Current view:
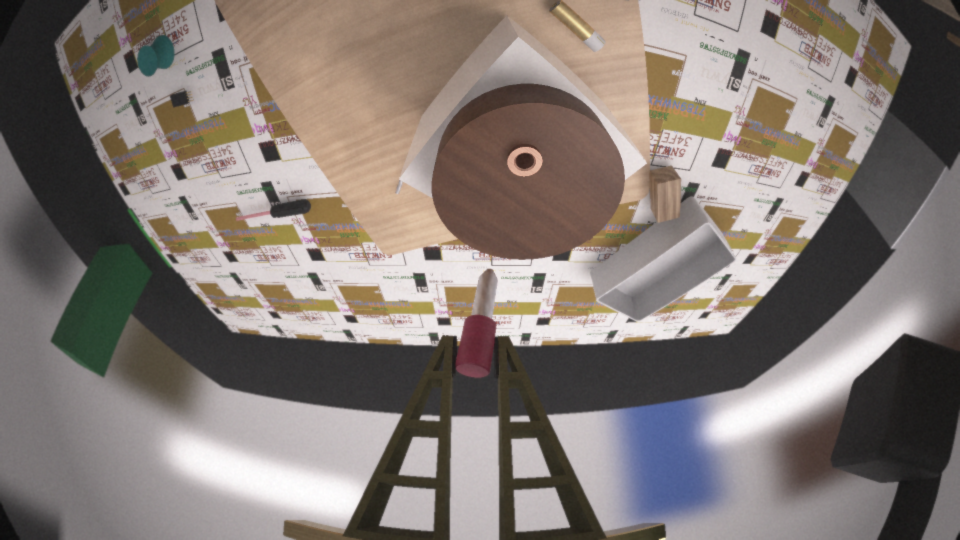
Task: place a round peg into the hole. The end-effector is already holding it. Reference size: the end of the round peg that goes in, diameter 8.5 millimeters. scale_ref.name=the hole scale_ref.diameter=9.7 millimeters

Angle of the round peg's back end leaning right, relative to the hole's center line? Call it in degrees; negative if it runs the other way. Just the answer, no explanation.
-8
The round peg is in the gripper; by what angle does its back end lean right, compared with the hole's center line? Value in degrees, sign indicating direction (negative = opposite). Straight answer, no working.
-8
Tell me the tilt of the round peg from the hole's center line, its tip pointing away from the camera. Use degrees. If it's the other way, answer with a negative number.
+1
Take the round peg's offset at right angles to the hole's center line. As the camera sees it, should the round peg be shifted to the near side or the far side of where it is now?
the near side
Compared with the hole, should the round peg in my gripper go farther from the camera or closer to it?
It should go closer to the camera.
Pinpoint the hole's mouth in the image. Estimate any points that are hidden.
(524, 162)
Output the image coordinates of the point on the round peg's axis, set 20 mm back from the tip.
(483, 308)
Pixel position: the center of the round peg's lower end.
(489, 270)
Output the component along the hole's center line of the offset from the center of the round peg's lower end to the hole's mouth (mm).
54.1 mm
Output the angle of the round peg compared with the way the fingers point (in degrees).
8°
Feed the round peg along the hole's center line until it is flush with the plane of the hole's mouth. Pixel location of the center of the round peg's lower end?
(488, 195)
